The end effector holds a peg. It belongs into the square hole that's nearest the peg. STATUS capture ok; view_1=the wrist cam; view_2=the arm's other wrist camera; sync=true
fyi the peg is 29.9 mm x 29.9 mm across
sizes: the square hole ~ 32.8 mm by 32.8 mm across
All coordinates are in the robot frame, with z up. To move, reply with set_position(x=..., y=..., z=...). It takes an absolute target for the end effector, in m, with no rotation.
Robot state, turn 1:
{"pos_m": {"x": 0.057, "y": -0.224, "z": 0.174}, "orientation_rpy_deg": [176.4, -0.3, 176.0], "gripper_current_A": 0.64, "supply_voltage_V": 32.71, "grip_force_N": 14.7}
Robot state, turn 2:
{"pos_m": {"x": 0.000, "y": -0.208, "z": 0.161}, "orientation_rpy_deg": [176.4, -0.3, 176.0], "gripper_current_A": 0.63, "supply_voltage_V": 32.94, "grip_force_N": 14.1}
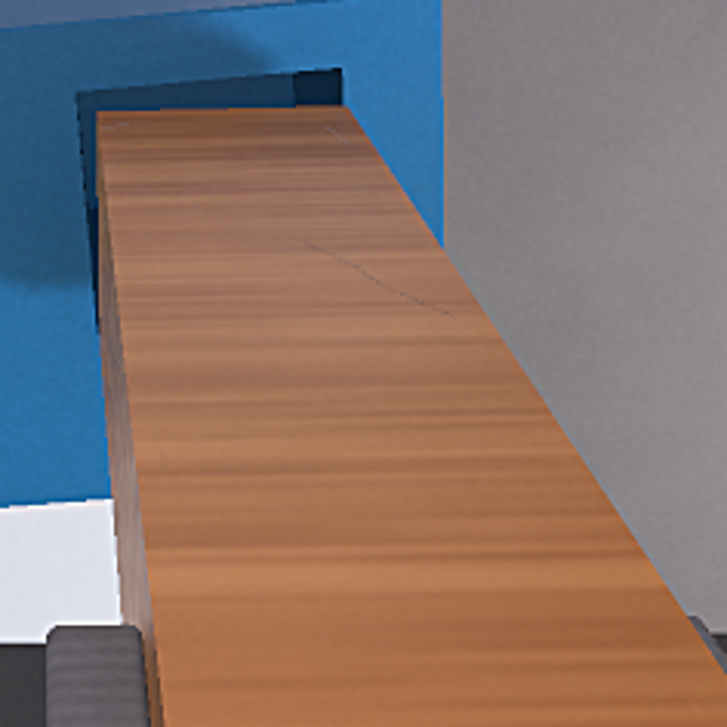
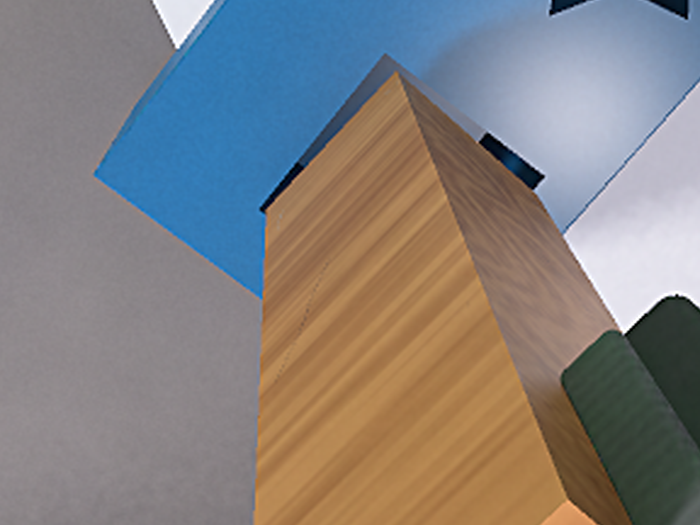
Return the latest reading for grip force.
14.1 N
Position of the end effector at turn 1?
{"x": 0.057, "y": -0.224, "z": 0.174}
